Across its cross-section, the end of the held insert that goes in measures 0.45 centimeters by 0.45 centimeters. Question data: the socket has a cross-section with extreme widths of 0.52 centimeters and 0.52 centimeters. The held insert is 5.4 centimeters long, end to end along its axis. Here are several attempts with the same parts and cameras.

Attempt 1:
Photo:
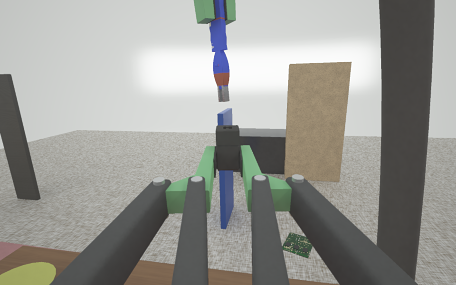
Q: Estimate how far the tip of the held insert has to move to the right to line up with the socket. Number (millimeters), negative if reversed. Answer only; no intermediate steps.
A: 1.6

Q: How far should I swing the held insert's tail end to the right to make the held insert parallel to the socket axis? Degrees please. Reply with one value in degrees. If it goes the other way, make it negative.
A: 4

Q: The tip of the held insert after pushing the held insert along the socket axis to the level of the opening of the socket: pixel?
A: [224, 125]

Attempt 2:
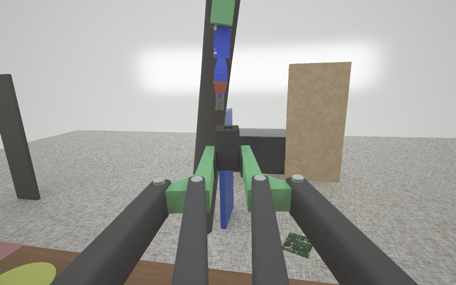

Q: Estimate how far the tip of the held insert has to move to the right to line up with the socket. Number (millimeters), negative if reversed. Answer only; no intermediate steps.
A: 4.2

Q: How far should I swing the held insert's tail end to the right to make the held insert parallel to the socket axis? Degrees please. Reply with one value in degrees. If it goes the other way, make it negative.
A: -4

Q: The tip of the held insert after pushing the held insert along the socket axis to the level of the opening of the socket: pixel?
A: [220, 126]

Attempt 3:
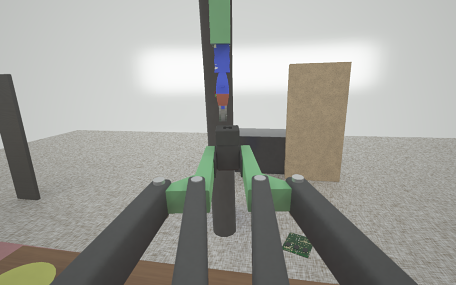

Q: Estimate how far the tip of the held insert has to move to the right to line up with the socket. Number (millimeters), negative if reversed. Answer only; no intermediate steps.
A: 2.4

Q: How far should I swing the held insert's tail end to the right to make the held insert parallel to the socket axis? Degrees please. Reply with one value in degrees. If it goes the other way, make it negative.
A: 0

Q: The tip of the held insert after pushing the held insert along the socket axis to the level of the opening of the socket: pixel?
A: [223, 125]

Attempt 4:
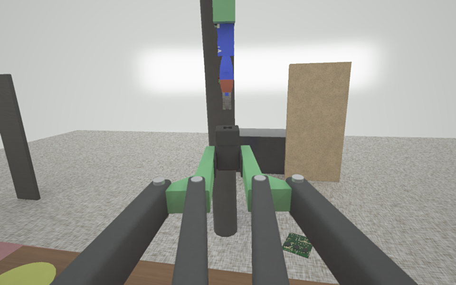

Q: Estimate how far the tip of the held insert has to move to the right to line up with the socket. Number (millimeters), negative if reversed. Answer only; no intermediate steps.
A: 0.0

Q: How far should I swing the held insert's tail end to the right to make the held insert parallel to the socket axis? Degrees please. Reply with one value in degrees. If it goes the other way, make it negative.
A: 0

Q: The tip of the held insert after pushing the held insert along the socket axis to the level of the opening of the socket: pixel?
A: [227, 127]

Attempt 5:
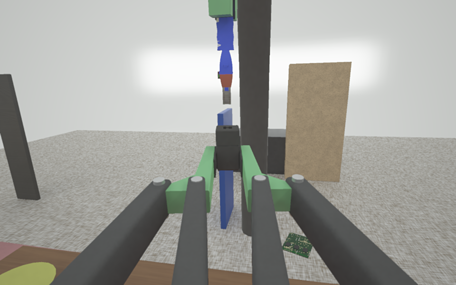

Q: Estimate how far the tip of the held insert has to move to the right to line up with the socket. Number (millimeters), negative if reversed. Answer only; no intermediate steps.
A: 0.0

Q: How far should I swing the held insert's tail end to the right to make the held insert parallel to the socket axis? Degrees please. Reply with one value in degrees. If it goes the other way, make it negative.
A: 0

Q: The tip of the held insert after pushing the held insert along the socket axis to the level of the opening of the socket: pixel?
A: [227, 127]

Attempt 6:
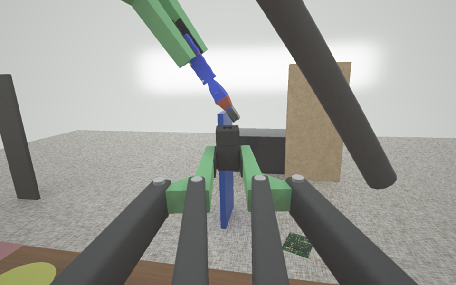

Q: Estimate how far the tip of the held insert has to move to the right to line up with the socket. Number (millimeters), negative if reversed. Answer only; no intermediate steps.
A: -5.6

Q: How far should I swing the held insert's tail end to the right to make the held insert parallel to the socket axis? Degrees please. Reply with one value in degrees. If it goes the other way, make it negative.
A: 33

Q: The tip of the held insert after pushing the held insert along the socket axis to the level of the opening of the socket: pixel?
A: [237, 123]

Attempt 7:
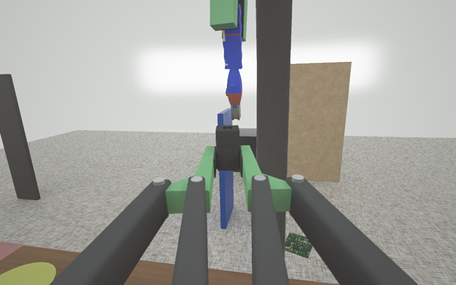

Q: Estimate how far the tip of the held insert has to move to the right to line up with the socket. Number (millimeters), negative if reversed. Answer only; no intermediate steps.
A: -5.0

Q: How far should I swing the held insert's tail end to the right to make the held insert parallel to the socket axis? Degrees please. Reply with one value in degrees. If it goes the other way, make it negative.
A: 3

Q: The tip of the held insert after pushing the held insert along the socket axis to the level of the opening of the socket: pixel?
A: [236, 127]

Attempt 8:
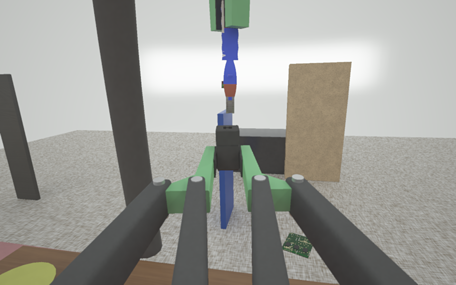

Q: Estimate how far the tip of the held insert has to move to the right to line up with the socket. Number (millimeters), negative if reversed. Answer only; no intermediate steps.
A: -1.6

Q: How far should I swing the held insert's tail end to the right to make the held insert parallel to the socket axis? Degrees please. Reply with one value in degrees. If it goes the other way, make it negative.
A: -1

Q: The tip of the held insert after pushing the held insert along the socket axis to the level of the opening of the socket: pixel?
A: [230, 127]
